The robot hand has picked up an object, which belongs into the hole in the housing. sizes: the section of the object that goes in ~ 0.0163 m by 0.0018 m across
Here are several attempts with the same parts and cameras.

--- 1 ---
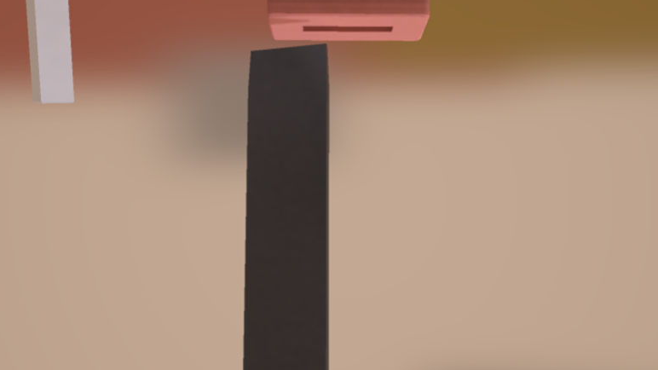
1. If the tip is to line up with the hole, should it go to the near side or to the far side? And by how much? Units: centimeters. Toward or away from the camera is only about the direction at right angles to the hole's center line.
Far side, 0.29 cm

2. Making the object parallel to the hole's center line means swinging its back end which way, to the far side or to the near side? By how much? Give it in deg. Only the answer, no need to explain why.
Far side, 4.3°

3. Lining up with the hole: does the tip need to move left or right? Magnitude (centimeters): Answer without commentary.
Right, 1.18 cm

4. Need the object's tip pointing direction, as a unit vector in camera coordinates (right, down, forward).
[0.00, -0.99, 0.16]

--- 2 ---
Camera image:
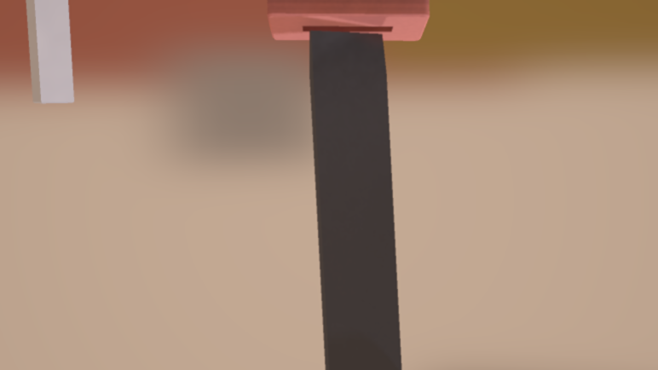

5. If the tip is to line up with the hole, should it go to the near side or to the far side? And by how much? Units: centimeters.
Far side, 0.44 cm

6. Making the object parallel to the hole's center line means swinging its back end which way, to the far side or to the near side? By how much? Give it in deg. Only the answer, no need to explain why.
Near side, 6.0°

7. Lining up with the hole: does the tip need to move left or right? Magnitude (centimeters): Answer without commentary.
Right, 0.02 cm

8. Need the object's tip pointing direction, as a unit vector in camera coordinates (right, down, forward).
[-0.05, -1.00, -0.02]

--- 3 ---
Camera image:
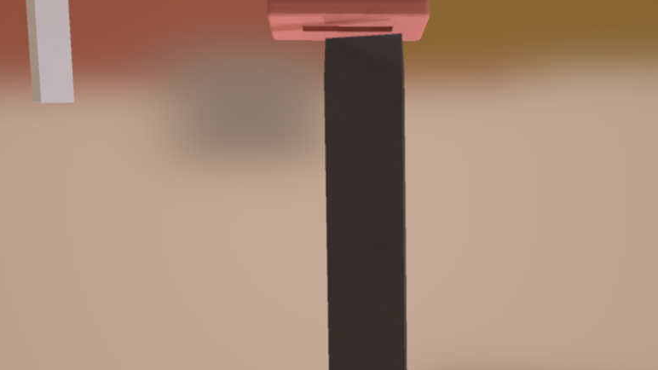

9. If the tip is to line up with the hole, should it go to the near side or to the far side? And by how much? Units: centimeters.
Far side, 0.38 cm

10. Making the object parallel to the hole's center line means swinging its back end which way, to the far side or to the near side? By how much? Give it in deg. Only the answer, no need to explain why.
Near side, 8.6°

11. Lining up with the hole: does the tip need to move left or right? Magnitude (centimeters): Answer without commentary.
Left, 0.31 cm

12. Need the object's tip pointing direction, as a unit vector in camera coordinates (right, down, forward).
[-0.01, -1.00, -0.07]

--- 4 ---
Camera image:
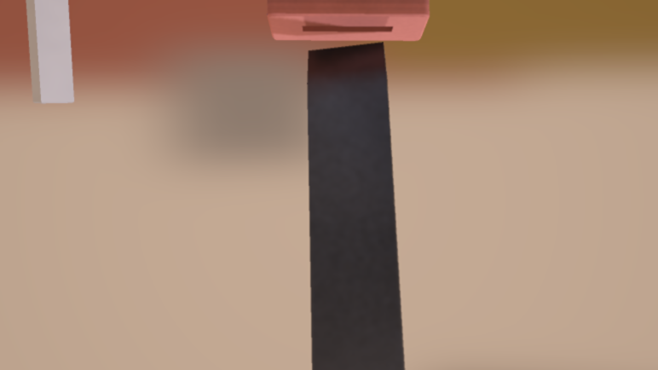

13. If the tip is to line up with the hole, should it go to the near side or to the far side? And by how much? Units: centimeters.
Near side, 0.32 cm

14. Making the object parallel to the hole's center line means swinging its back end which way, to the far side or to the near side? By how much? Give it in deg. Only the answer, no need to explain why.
Far side, 16.9°

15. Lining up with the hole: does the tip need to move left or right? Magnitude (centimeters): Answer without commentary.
Right, 0.03 cm

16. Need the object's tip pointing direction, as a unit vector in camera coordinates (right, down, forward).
[-0.03, -0.93, 0.37]
